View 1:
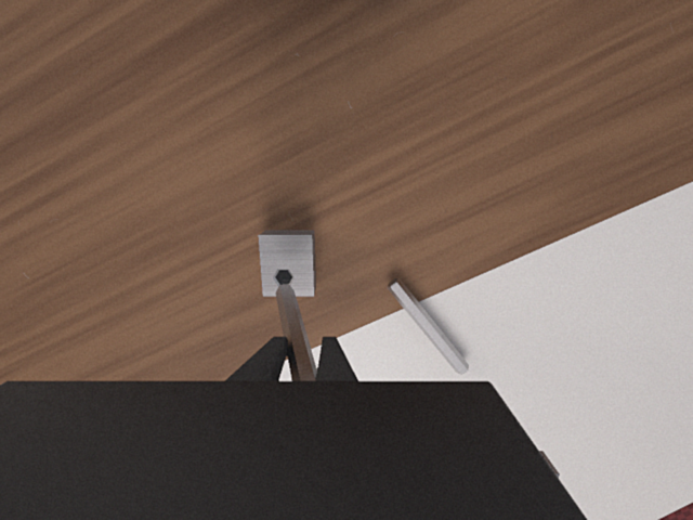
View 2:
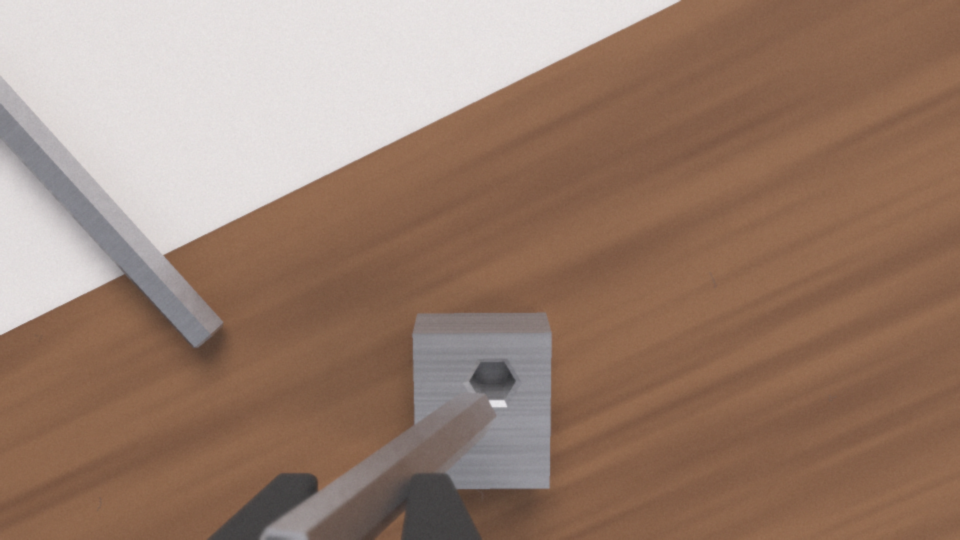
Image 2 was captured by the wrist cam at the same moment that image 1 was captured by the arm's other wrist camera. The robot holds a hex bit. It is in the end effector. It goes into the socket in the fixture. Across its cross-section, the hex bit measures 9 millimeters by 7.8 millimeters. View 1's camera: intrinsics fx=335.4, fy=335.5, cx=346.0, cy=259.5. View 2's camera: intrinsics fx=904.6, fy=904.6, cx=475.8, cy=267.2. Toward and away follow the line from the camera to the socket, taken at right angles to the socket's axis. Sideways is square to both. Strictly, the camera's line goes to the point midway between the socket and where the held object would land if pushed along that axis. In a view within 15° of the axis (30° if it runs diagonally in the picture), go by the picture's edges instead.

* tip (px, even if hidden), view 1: [284, 291]
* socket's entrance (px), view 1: [283, 277]
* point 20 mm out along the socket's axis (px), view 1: [276, 290]
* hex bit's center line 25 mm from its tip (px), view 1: [291, 318]
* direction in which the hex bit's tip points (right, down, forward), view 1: [-0.27, -0.39, 0.88]
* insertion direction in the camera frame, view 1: [0.00, -0.26, 0.97]
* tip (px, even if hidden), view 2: [473, 413]
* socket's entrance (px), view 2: [492, 382]
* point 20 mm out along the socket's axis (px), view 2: [494, 420]
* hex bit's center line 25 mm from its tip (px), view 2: [429, 449]
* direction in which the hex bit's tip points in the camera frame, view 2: [0.27, -0.07, 0.96]
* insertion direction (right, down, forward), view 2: [0.00, -0.22, 0.98]
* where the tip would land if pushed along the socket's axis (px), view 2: [474, 379]
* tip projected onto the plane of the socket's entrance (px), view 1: [290, 279]
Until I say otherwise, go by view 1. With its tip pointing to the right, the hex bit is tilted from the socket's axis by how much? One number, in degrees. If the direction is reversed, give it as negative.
-18
